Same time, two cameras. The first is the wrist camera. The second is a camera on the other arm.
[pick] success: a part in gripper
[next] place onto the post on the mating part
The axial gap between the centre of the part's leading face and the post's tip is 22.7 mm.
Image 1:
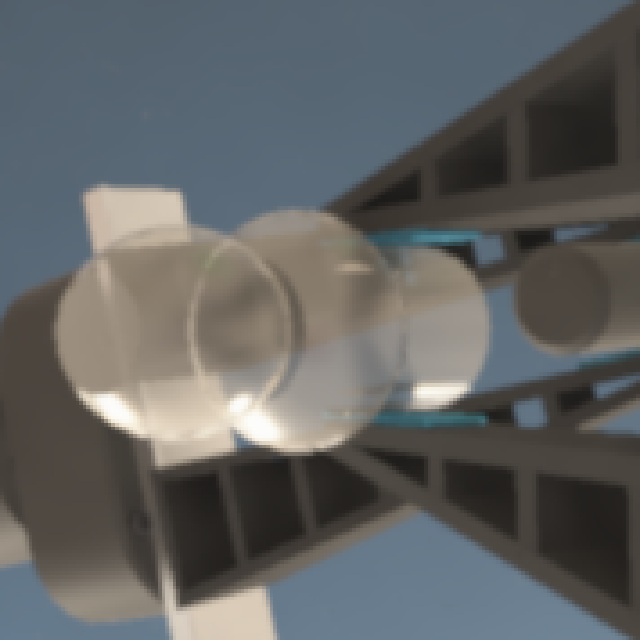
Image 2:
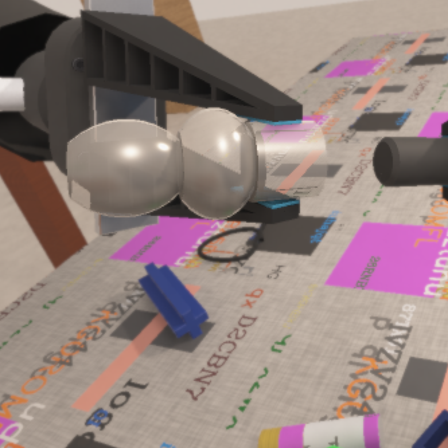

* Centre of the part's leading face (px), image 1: (421, 328)
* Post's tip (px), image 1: (554, 301)
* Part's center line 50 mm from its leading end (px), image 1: (122, 332)
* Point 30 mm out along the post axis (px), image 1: (416, 312)
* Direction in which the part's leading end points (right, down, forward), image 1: [0.72, 0.01, 0.69]
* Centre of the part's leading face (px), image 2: (314, 158)
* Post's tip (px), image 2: (382, 161)
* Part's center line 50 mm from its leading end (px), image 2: (88, 169)
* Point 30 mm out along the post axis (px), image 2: (279, 163)
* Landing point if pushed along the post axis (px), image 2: (391, 158)
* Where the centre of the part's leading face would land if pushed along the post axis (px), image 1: (523, 318)
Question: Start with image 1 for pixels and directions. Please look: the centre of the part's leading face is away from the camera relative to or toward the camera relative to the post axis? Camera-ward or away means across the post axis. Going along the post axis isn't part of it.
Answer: Away
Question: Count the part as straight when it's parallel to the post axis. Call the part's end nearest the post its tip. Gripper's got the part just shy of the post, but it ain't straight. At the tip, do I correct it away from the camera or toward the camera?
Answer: Toward
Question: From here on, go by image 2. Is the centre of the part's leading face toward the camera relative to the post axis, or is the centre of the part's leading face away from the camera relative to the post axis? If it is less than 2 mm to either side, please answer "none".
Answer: Toward
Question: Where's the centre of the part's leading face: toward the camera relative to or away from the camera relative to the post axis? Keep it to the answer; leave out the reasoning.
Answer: Toward
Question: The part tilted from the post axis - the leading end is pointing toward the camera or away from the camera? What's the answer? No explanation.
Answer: Toward
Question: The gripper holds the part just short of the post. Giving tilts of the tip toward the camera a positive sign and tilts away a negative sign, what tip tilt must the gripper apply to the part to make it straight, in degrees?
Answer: -2°
